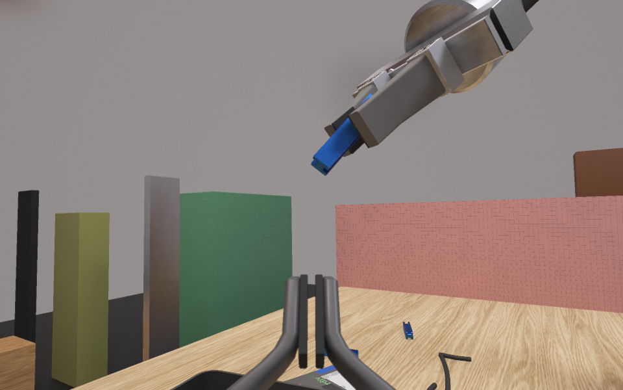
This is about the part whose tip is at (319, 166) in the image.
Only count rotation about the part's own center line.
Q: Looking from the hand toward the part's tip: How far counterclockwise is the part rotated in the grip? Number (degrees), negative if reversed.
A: -26.0
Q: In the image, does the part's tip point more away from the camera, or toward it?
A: Toward
